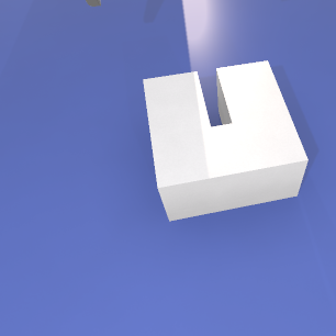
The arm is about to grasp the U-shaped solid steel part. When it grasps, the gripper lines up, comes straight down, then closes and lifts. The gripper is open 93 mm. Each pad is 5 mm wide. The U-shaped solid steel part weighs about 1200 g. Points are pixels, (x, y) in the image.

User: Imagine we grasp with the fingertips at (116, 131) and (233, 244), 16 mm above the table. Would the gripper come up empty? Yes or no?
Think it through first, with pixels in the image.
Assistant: Way in: clear.
The fingers overlap it by 17 mm from their tips.
They meet a corner or a slope.
That's too steep for friction to hold.
Answer: Yes
